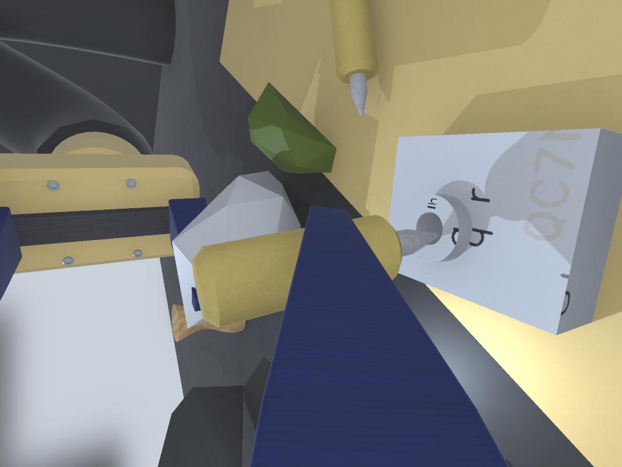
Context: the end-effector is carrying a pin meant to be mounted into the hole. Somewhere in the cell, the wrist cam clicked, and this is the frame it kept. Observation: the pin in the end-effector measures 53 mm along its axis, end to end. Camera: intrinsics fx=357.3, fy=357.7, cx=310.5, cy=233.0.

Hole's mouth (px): [428, 228]
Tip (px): [438, 235]
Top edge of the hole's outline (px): [428, 212]
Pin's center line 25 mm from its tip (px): [342, 256]
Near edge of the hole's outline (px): [442, 227]
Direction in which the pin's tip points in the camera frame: [0.91, -0.17, 0.39]
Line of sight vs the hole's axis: 40°
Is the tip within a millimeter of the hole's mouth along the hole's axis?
Yes
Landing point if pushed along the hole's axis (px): [438, 235]
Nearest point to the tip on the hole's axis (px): [428, 228]
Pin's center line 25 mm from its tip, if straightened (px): [351, 239]
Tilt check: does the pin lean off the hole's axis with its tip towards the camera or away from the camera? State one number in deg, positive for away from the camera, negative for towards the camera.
-9
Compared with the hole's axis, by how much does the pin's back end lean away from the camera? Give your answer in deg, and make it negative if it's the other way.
+9
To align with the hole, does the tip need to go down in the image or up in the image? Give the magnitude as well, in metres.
0.0016 m up
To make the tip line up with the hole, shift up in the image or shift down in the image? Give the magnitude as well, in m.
0.0016 m up
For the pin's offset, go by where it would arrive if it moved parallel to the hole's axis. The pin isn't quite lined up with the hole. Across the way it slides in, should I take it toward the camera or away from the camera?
away
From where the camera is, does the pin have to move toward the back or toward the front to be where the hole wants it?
back
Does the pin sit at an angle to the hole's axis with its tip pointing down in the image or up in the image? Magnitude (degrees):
8° up
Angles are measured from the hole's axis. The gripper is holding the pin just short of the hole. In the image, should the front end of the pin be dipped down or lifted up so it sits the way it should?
down
